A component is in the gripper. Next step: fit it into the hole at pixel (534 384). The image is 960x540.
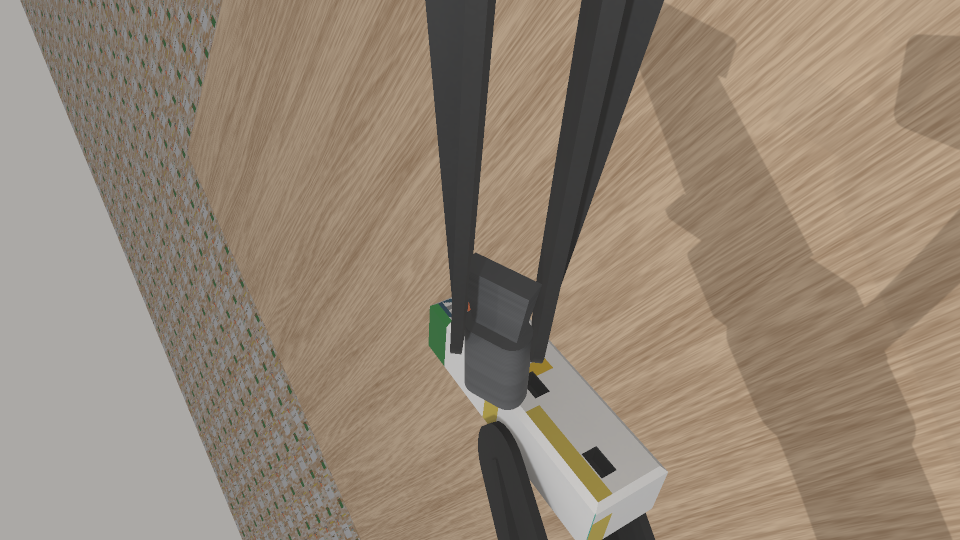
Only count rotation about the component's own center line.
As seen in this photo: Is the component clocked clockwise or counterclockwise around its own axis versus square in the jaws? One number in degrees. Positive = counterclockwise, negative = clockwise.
-28
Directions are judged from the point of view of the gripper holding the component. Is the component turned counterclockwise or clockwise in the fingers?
Clockwise
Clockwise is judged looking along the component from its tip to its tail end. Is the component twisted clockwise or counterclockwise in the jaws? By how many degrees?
Counterclockwise, 28 deg
